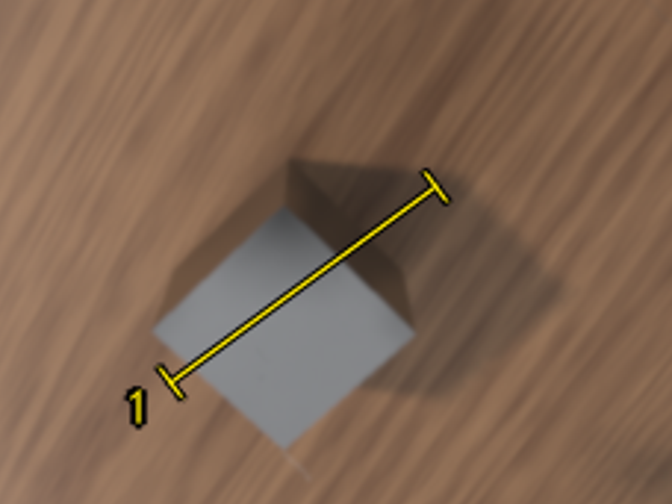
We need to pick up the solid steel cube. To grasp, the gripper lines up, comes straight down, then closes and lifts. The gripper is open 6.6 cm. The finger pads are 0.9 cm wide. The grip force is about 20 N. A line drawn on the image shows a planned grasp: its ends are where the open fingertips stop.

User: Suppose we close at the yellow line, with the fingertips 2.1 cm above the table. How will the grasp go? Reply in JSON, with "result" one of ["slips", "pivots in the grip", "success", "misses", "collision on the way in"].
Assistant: {"result": "success"}
